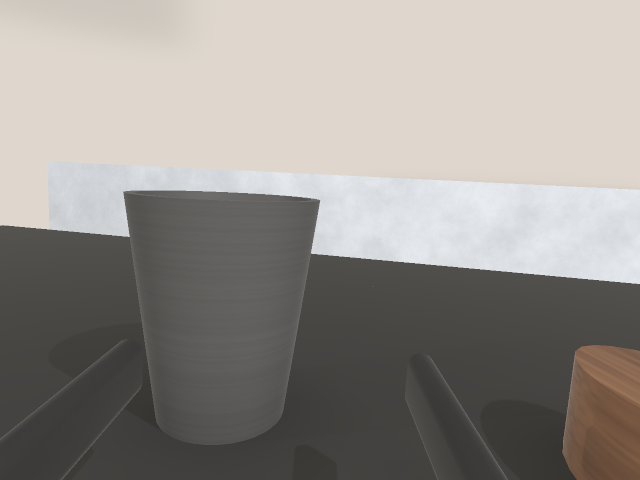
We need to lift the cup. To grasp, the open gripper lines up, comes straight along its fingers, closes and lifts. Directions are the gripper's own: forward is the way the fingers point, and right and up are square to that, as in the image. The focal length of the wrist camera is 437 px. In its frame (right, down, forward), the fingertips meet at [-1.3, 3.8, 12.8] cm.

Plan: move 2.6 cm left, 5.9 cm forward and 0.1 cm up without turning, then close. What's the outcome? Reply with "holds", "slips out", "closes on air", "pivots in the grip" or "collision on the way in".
holds
